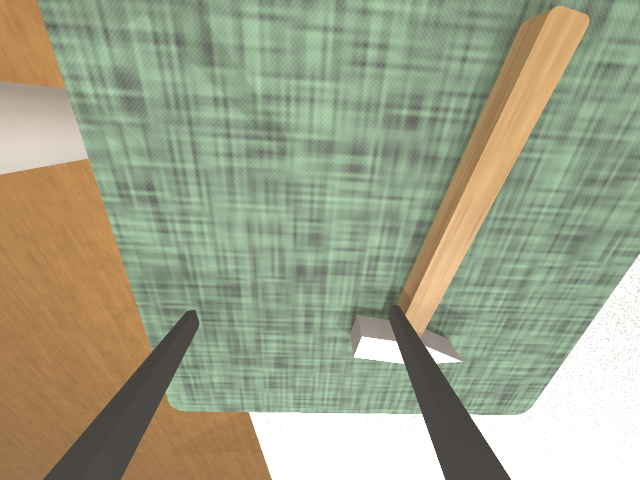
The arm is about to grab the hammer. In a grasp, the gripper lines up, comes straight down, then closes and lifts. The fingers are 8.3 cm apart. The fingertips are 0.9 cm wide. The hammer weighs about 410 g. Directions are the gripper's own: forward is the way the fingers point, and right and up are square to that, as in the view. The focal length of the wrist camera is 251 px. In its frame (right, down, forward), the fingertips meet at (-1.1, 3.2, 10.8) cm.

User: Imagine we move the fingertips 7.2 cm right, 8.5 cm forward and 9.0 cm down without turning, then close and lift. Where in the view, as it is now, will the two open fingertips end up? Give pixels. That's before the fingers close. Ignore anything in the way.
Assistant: (341, 323) and (433, 321)

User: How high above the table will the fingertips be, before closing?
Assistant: 0.5 cm

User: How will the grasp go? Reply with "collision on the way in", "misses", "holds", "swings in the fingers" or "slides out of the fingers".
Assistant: holds
